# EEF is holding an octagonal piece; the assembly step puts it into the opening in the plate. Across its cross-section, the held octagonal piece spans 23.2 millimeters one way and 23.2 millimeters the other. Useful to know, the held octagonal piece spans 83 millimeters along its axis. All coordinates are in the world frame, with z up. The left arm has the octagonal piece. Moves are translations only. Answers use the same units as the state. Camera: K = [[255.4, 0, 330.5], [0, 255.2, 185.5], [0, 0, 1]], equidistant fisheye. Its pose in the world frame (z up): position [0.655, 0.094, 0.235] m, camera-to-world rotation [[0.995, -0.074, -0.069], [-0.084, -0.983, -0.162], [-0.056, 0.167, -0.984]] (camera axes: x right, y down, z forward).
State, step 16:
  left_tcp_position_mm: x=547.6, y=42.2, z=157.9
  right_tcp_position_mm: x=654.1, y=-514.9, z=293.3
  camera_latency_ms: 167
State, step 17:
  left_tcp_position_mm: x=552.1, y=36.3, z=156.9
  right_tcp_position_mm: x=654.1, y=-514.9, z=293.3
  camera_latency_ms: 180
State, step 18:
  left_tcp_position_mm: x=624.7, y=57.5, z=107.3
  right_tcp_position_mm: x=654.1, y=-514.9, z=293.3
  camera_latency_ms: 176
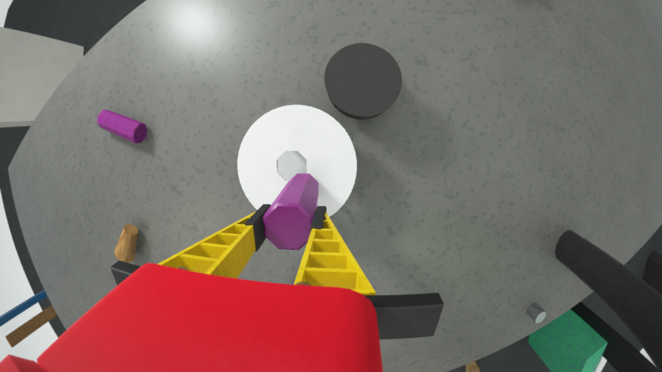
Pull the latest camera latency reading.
176 ms

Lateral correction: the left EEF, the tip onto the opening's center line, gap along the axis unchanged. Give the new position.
x=616.9, y=74.9, z=107.3
